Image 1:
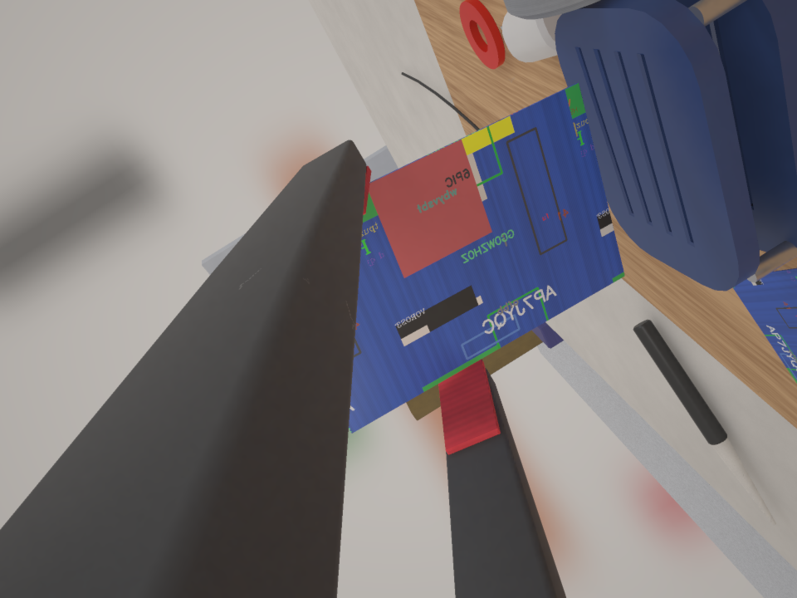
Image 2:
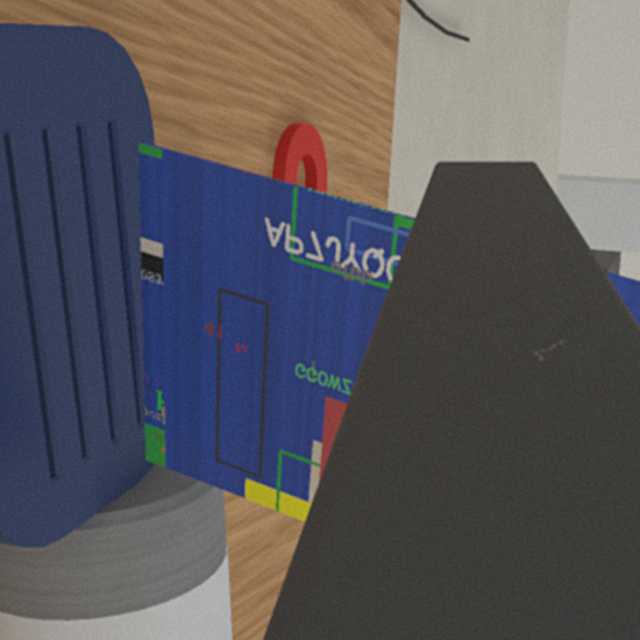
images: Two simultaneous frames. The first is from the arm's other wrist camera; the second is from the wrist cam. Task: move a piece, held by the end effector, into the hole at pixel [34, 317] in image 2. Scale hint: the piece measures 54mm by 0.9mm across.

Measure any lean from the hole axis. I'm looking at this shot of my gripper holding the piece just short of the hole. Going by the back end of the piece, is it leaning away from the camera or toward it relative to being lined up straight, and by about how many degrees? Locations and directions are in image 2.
Toward the camera, 5°
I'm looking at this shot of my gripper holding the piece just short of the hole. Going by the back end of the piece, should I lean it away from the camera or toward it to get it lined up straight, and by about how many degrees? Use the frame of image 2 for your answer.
Away from the camera, 5°
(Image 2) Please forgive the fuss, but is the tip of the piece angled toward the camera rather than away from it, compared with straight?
No
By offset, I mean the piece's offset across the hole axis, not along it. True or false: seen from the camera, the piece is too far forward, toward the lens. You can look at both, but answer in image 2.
False
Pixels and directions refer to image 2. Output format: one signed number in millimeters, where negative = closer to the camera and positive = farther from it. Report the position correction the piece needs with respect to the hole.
-6
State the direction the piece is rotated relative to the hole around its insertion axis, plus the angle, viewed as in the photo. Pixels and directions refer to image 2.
counterclockwise, 6°
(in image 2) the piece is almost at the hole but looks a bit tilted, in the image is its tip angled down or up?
its tip is angled up.
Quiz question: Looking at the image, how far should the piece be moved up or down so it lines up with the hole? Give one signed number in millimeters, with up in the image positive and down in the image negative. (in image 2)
-2 mm
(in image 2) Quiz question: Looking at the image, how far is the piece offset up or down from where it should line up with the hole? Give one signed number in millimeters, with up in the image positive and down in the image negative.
+2 mm
